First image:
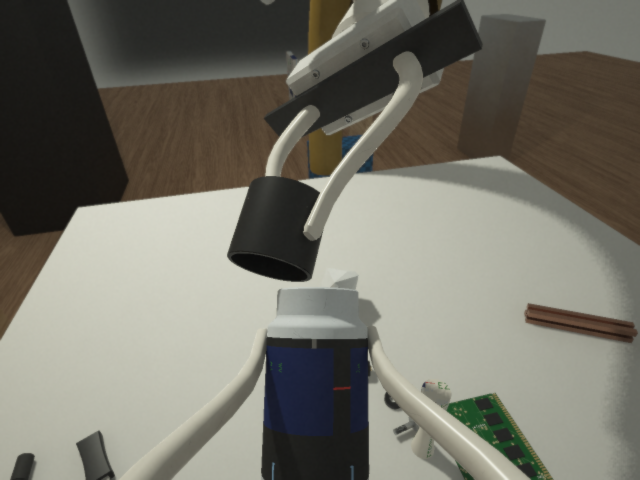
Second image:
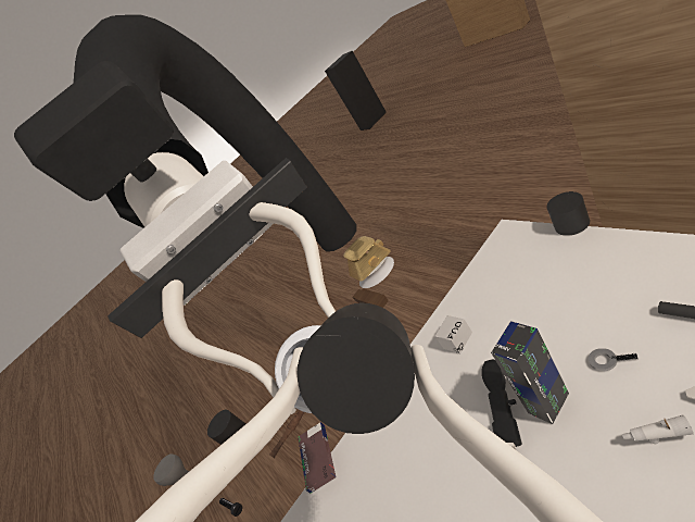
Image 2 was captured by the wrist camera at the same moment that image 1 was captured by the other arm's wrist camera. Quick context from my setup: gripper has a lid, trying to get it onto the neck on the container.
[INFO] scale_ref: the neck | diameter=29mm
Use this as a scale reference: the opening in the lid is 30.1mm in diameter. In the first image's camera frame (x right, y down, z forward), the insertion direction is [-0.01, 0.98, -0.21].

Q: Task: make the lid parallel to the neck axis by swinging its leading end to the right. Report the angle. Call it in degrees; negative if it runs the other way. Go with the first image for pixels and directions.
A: 13
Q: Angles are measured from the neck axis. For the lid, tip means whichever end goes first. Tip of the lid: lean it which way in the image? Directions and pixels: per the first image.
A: Right
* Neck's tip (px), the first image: (318, 290)
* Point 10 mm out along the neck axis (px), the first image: (318, 262)
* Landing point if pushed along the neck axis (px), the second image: (363, 350)
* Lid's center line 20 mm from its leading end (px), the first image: (282, 221)
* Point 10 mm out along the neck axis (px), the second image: (308, 370)
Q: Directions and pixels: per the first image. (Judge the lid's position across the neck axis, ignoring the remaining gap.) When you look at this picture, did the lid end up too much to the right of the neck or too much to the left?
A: left
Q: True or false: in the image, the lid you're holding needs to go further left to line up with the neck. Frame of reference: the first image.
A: False
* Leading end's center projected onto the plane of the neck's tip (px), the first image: (268, 291)
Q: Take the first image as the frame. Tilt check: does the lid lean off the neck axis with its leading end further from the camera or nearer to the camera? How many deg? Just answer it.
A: Nearer, 7°
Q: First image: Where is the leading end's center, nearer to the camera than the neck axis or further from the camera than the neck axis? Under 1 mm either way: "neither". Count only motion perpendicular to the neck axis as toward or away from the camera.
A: Further
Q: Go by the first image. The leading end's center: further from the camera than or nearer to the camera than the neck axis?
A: Further
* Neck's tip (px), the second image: (312, 369)
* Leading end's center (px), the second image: (362, 349)
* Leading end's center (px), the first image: (269, 268)
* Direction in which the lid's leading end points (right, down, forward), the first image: [-0.22, 0.91, -0.34]
